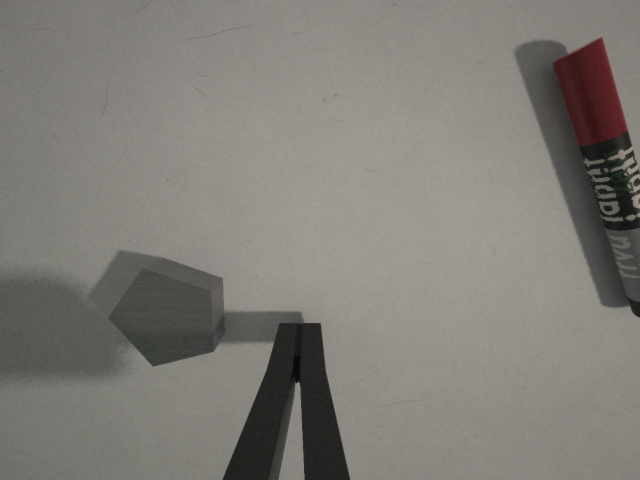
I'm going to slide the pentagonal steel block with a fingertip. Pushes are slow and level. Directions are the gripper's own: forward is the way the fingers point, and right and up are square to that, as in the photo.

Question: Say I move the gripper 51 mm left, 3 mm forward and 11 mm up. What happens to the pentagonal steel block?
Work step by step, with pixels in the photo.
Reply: The push goes from [300, 336] to [204, 317].
In the photo, it goes mostly left.
The center of mass is at [174, 311].
The push's line passes through the center of mass.
Pushing left, through the center of mass, slides it with almost no turn.
Answer: It slides along with almost no turn.

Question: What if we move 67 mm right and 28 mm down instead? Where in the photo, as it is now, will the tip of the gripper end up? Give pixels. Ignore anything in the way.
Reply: [414, 371]

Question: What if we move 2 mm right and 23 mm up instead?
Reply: [303, 303]
